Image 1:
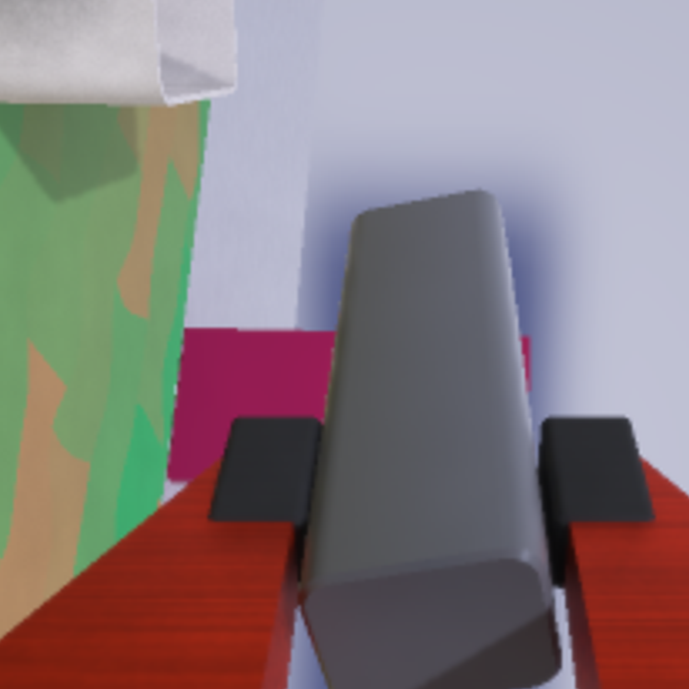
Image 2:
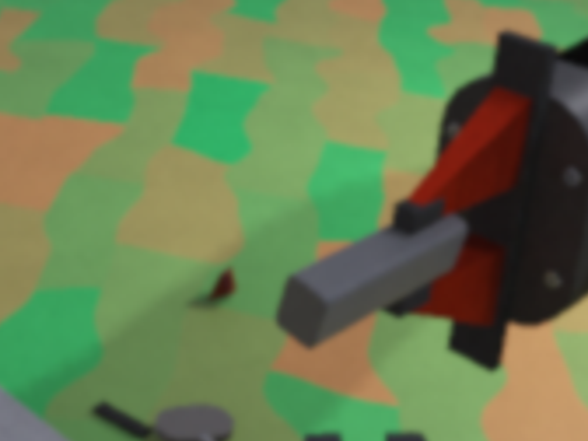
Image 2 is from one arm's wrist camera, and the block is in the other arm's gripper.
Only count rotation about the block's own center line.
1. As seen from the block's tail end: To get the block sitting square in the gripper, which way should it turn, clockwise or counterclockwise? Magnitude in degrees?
Clockwise, 11°
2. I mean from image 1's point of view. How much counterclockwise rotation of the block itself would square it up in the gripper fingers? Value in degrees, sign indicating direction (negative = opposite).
-11
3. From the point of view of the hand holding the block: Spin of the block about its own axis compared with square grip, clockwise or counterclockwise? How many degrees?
Counterclockwise, 11°
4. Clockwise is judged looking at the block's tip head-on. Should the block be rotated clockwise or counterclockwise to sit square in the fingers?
Counterclockwise
